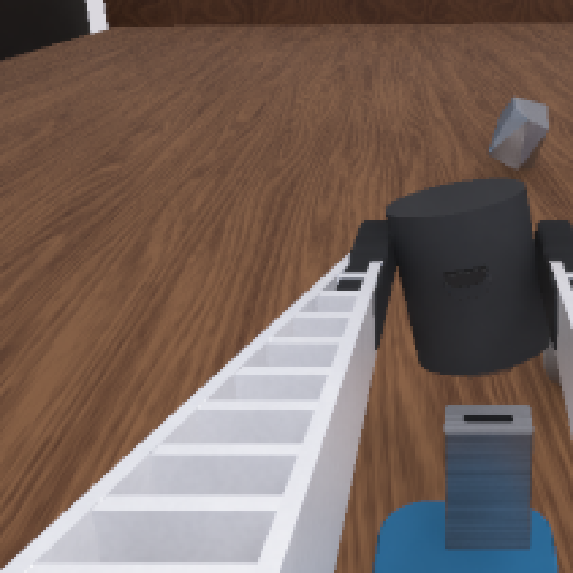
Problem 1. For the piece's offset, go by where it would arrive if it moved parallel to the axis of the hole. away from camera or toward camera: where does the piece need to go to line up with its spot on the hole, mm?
away from camera, 2 mm

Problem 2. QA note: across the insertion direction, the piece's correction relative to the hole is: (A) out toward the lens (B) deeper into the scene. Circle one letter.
B

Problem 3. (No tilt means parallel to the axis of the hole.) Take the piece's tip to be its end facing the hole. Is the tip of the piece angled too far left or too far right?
Too far right

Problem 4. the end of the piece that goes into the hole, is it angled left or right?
right
